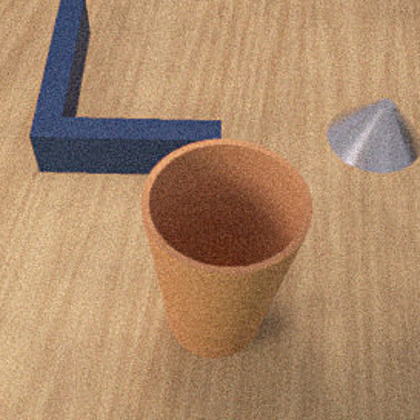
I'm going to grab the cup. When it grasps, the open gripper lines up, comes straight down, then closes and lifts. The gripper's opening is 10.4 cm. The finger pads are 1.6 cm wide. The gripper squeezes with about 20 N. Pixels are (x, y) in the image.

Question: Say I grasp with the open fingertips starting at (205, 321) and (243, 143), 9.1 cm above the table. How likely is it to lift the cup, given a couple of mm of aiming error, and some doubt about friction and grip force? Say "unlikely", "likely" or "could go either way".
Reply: likely
